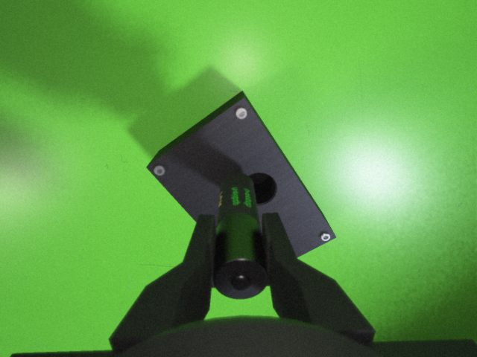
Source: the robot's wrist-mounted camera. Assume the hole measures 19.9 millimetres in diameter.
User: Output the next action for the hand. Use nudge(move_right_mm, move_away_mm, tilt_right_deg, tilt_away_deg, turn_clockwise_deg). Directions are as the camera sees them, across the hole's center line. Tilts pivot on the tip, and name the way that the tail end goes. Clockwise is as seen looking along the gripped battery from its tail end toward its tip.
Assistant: nudge(11.9, 7.3, 0, -2, 0)
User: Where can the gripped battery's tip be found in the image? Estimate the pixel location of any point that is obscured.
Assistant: (237, 187)
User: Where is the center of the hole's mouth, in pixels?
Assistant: (258, 189)
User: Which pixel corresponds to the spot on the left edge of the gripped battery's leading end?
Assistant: (220, 189)
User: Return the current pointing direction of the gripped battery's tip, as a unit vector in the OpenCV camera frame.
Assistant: [-0.02, -0.45, 0.89]
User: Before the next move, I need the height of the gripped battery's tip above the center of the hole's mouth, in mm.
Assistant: 8.5
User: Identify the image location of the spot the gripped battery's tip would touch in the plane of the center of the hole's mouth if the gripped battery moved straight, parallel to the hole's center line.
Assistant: (236, 180)
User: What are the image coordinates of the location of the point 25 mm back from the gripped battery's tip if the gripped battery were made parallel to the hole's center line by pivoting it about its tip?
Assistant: (237, 211)
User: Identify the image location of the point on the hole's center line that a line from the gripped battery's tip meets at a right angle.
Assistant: (259, 196)
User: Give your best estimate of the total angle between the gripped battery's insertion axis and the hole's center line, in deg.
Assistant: 2
